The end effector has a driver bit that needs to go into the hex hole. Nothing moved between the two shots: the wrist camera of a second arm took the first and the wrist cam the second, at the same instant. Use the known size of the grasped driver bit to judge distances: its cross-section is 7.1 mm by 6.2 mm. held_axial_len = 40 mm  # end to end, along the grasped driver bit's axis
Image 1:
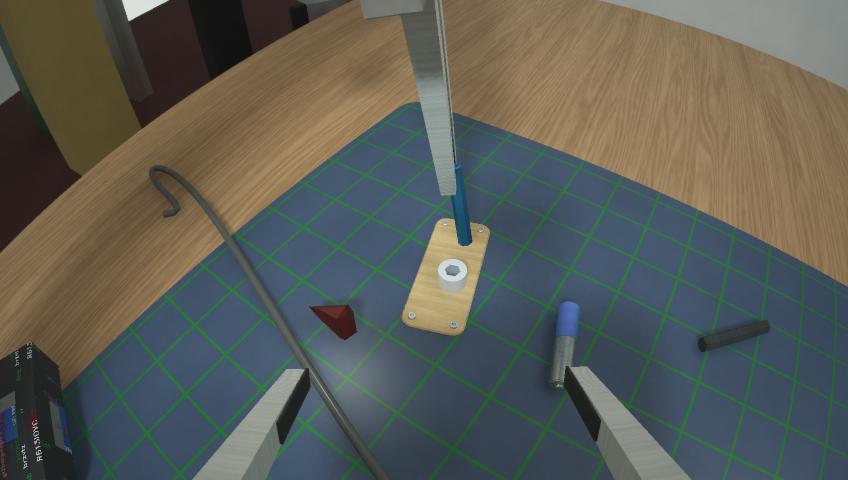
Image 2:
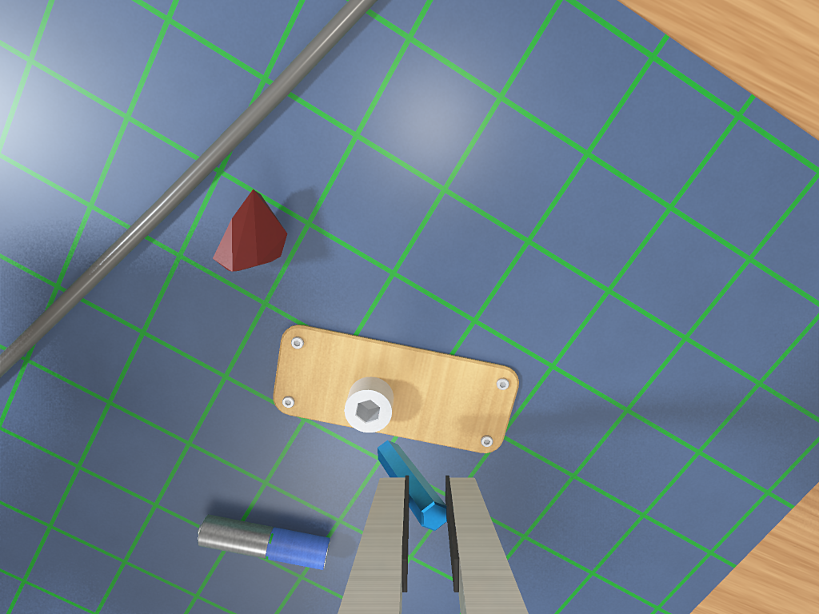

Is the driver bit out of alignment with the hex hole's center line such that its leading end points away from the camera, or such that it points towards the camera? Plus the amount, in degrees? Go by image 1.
Towards, 20 degrees

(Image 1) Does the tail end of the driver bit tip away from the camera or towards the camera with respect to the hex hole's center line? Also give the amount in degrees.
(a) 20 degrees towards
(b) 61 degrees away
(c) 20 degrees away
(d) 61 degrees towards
c

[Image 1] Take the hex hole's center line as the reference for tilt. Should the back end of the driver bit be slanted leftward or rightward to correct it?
It should be slanted rightward.

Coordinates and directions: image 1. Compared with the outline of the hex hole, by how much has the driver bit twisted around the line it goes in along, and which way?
Anticlockwise, 12°.

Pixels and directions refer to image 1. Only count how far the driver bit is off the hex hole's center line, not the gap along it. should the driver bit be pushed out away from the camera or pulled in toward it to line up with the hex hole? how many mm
pulled in toward the camera, 6.8 mm

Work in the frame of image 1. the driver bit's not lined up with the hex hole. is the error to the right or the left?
to the right

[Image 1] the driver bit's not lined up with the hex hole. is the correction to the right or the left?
to the left
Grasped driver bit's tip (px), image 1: [465, 243]
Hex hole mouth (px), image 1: [452, 270]
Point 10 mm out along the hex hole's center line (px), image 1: [452, 257]
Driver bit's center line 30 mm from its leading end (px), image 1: [456, 186]
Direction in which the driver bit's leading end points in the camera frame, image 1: [0.17, 0.88, 0.44]
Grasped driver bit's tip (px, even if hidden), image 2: [387, 451]
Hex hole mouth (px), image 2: [368, 411]
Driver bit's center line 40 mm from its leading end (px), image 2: [434, 516]
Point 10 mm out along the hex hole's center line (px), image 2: [364, 427]
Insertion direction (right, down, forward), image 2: [0.03, -0.30, 0.95]
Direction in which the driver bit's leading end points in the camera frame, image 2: [-0.30, -0.13, 0.95]
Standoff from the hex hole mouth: 12.7 mm
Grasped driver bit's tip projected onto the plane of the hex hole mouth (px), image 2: [390, 429]
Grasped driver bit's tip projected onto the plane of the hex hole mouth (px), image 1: [464, 260]
